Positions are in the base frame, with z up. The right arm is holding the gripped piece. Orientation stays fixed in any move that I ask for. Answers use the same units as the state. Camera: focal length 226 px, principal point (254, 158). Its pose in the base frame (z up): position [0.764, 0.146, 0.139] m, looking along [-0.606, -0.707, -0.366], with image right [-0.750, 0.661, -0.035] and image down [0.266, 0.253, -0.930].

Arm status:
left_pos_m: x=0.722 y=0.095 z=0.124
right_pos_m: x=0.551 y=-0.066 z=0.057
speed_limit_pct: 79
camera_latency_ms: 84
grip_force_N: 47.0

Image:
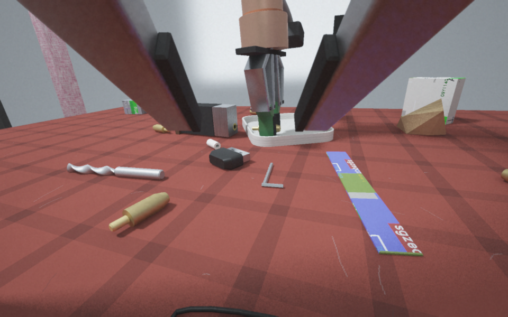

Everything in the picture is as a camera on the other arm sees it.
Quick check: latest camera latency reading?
84 ms
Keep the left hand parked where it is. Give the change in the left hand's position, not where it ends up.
x=0.000 y=0.000 z=0.000
